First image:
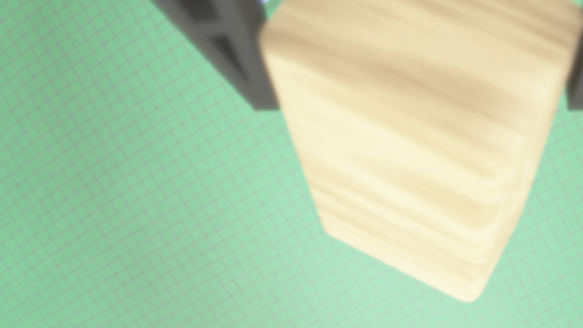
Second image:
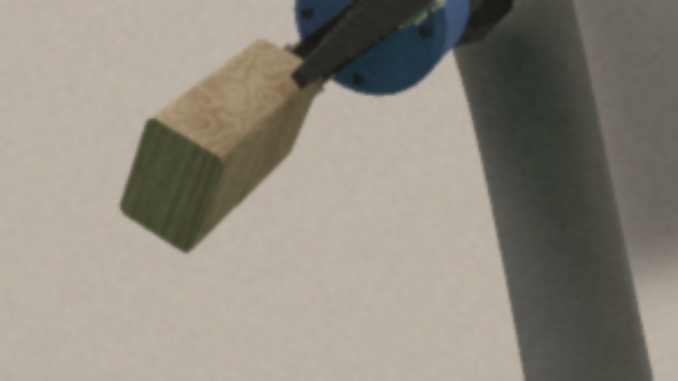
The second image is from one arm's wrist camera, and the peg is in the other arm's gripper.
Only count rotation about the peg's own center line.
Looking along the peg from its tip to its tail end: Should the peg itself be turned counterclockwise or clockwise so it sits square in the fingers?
clockwise
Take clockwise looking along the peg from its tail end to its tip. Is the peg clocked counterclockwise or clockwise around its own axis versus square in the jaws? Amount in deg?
clockwise, 27°
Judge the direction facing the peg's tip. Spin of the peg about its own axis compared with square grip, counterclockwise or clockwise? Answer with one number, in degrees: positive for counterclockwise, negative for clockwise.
27
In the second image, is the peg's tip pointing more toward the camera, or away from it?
toward
